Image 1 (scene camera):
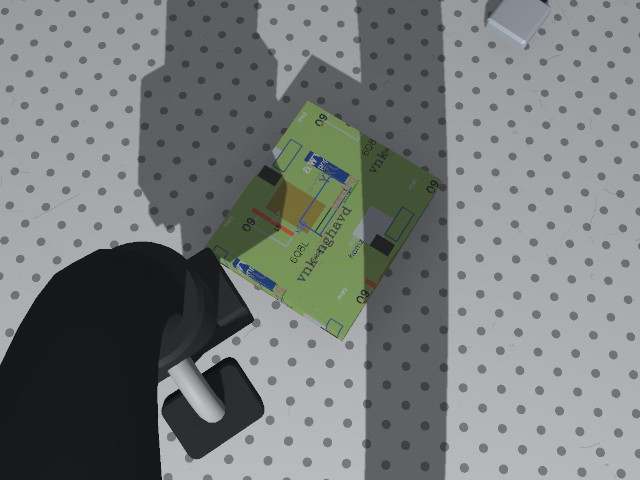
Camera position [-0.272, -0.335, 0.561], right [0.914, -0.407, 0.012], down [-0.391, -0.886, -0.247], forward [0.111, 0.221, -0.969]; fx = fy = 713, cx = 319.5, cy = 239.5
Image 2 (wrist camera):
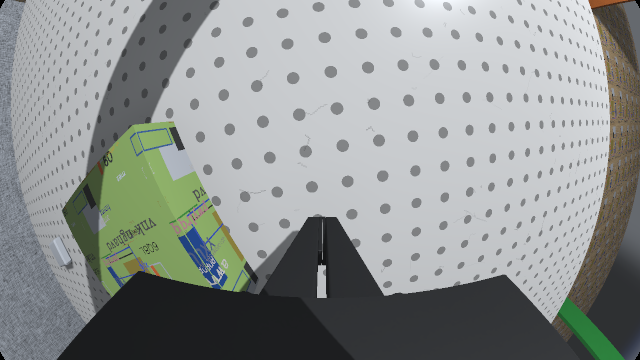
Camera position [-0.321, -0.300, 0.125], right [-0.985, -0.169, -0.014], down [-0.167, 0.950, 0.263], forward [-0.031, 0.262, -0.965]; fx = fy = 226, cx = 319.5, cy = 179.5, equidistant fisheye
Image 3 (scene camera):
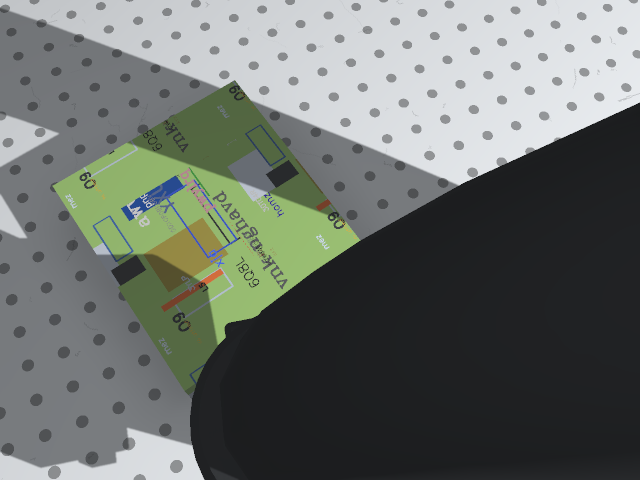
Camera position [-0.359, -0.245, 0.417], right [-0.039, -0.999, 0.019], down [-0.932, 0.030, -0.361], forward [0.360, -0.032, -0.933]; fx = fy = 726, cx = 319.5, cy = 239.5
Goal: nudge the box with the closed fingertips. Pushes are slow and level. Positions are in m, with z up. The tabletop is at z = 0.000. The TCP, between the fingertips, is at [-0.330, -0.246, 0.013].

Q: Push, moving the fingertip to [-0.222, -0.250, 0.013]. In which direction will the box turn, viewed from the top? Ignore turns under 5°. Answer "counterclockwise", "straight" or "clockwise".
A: counterclockwise
